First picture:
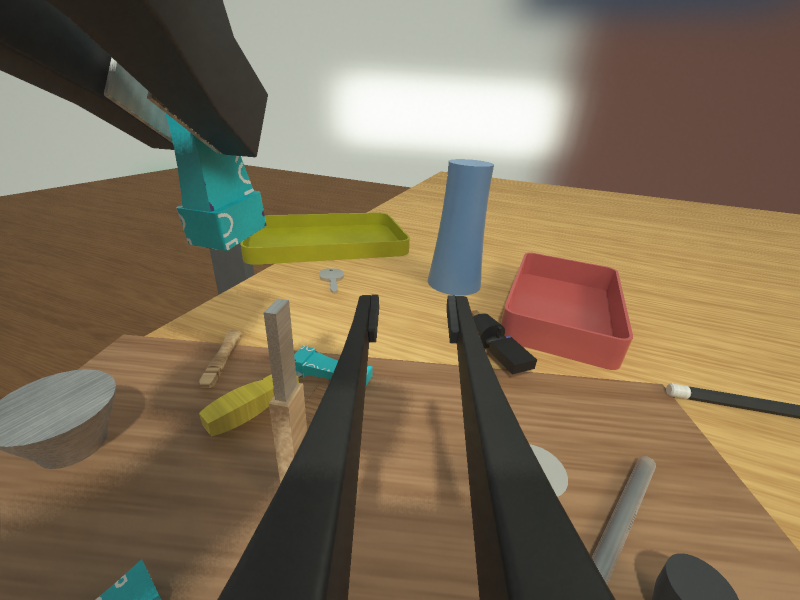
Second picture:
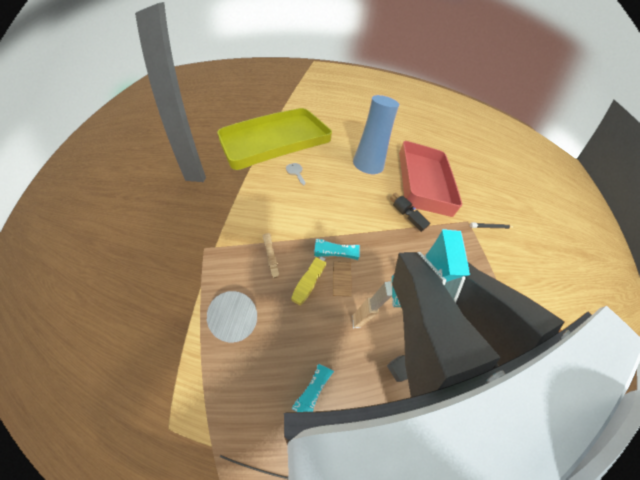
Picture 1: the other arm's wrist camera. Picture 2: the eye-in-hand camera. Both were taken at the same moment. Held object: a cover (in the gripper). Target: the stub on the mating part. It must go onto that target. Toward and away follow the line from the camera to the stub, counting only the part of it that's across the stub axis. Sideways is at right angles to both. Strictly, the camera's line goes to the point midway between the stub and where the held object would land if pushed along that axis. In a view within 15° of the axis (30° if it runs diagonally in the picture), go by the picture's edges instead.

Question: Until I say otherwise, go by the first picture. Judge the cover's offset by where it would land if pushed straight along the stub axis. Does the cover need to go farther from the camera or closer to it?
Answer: Farther from the camera, by 8.2 mm.
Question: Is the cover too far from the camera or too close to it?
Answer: Too close to the camera, by 8.2 mm.
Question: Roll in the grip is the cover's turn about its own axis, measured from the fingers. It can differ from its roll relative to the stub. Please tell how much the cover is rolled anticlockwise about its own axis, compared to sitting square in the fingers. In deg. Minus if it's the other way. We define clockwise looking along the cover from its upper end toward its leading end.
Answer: -7
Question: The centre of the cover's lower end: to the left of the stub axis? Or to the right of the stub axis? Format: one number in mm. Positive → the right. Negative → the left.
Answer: -10.9
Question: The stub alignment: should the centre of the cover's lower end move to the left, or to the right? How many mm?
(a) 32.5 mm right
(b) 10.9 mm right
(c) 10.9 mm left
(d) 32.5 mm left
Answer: b
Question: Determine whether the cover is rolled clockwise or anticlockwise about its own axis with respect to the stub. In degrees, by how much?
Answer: 7° clockwise
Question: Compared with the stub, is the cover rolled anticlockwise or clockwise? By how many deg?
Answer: 7° clockwise
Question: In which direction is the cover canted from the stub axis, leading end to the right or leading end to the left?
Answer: right
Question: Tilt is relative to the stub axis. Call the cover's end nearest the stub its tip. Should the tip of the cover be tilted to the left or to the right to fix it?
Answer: The tip should be tilted to the left.
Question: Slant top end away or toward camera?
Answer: away
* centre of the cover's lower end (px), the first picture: (229, 234)
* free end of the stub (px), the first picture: (276, 306)
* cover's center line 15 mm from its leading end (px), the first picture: (216, 182)
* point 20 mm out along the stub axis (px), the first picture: (270, 253)
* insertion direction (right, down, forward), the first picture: [-0.05, 0.88, 0.48]
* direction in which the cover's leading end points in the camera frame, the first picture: [-0.01, 0.83, 0.55]
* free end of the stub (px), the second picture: (389, 288)
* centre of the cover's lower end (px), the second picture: (402, 291)
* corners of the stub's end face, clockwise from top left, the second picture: (384, 281), (390, 281), (393, 295), (387, 295)
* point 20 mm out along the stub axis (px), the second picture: (399, 277)
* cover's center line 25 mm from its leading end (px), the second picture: (421, 277)
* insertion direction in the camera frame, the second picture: [-0.08, 0.57, 0.82]
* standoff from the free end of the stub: 29.8 mm
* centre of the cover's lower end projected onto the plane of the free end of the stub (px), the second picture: (385, 306)
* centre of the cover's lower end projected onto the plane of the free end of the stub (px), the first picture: (244, 322)
